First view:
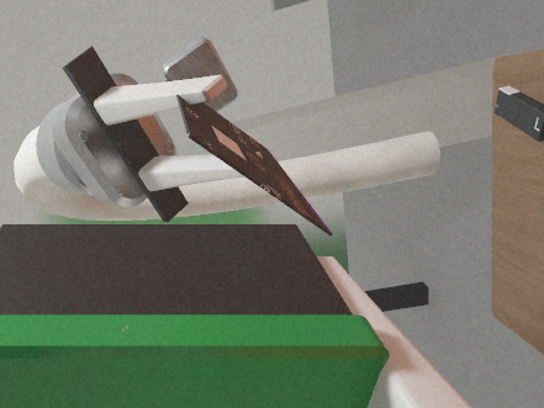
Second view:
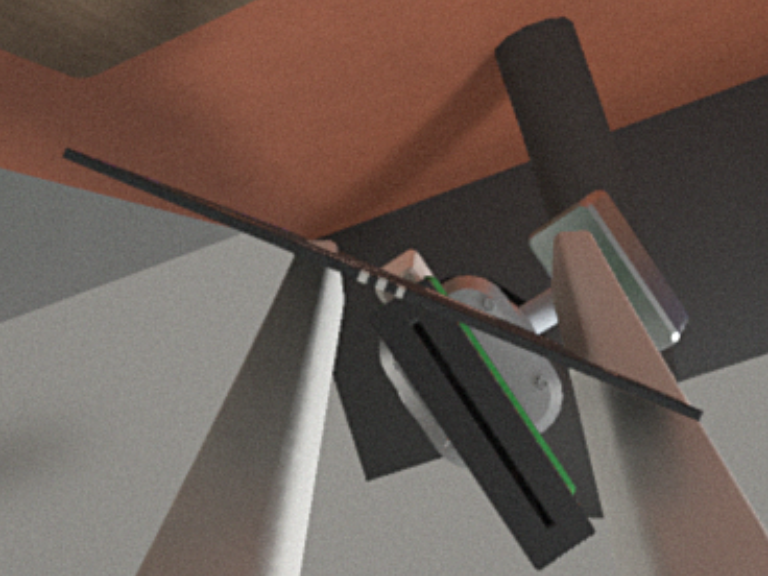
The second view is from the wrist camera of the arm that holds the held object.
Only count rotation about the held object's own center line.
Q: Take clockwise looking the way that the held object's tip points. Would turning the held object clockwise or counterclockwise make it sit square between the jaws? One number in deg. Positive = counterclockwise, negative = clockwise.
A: +24.7
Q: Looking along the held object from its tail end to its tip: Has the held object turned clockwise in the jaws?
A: yes
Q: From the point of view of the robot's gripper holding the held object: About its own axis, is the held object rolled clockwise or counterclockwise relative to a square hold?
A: clockwise
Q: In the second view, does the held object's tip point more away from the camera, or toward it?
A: away
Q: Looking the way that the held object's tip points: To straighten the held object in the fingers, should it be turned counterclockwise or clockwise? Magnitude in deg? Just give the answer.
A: 24.7° counterclockwise
